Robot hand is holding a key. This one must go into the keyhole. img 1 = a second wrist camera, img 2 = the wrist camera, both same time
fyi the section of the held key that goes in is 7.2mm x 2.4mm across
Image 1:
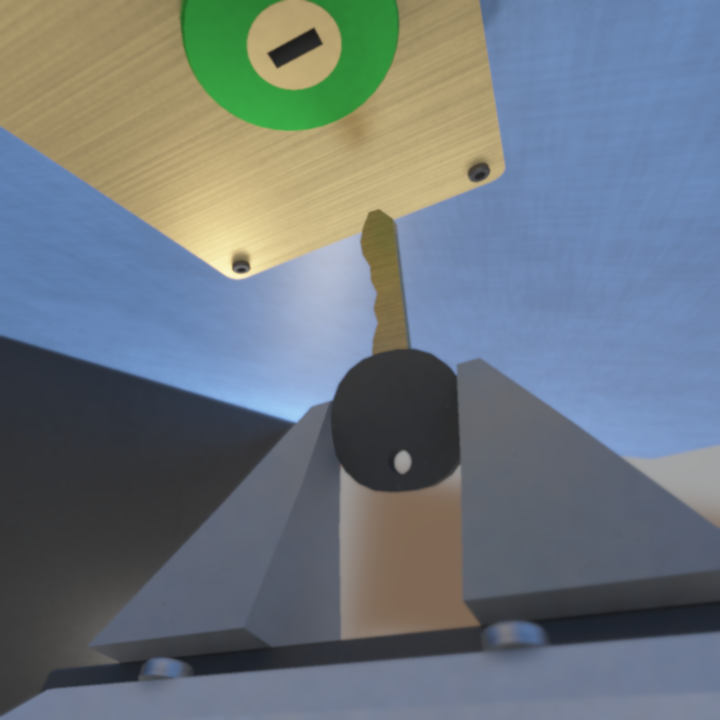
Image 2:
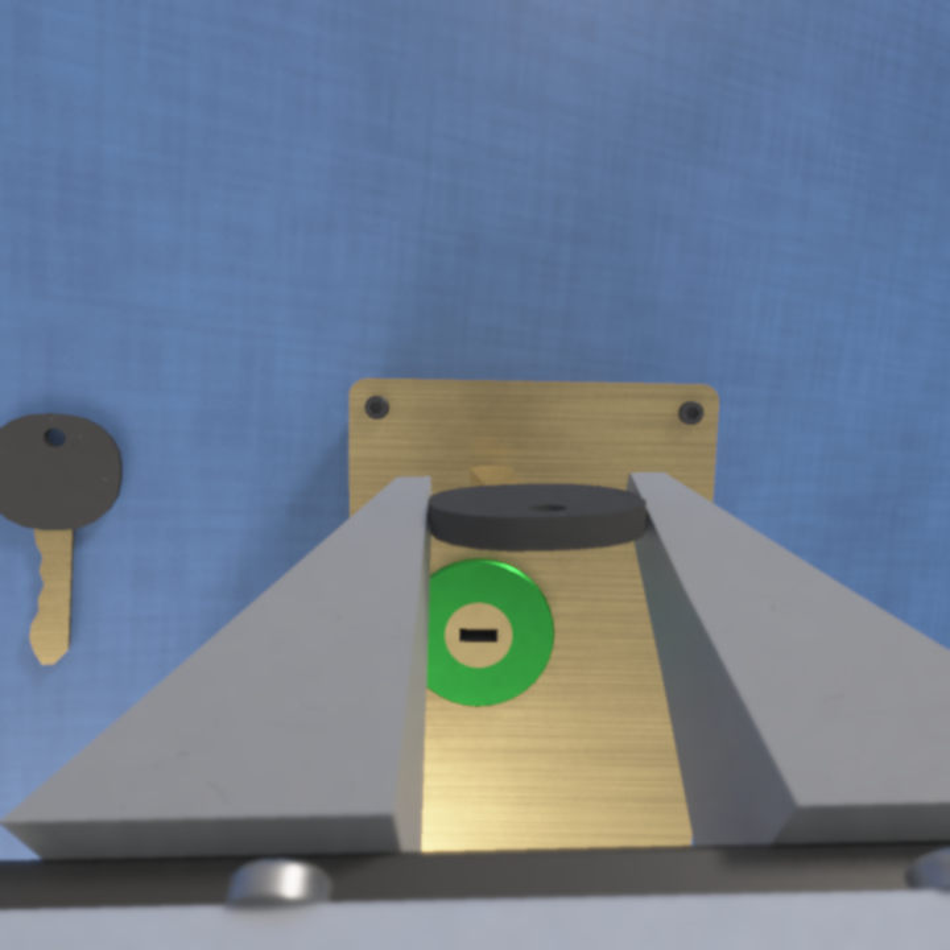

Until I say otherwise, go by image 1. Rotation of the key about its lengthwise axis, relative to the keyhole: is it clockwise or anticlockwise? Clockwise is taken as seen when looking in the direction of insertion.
anticlockwise
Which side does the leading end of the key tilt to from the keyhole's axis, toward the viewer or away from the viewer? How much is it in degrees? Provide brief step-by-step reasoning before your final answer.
If it were straight, the key would be seen about 55° from end-on
It's seen about 57° from end-on
Its tail end leans 57 - 55 = 2° away from the viewer, so its leading end points toward the viewer
Answer: toward, 2°
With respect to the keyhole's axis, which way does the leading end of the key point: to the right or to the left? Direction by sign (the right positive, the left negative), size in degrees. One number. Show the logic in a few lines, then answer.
Leading end at [376, 213]
50 mm back along its center line: [403, 470]
If it were straight, that would be at [433, 465]
The difference has a component of 30.1 px to the left
At about 6.03 px/mm, that's 30.1 / 6.03 = 5.0 mm
Its tail end leans asin(5.0 / 50) = 6° that way, so its leading end points to the right
Answer: 6
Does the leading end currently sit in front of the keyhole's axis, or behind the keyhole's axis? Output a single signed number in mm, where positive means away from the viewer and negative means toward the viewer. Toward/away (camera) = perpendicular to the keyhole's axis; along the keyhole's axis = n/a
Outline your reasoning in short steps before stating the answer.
Image 1: leading end at [376, 213], keyhole at [295, 48]
Image 2: leading end at [488, 472], keyhole at [478, 635]
Let g be the gap along the axis, d the offset away from image 1's camera, and s the offset to the right in image 1
s ≈ 7.4 mm
In image 1 it looks 29.3 mm out along the axis: 0.61 g + 0.79 d - 0.06 s = 29.3
In image 2 it looks -28.4 mm out along the axis: 0.36 g - 0.89 d - 0.27 s = -28.4
Solving: g = 6.8 mm, d = 32.4 mm
Answer: 32.4
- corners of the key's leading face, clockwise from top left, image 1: [368, 212], [378, 208], [383, 214], [373, 218]
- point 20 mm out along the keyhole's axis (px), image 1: [315, 160]
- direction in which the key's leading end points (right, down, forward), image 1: [-0.08, -0.95, 0.29]
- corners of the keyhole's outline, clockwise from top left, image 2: [459, 628], [498, 628], [497, 642], [459, 642]
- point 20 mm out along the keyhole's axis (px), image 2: [479, 680]
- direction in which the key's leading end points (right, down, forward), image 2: [-0.11, -0.11, 0.99]
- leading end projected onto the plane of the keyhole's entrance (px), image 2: [487, 468]
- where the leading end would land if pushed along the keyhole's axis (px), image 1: [369, 186]
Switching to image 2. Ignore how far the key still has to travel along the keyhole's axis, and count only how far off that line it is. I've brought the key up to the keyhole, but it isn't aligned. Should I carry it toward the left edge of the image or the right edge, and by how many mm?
The left edge, 1.6 mm
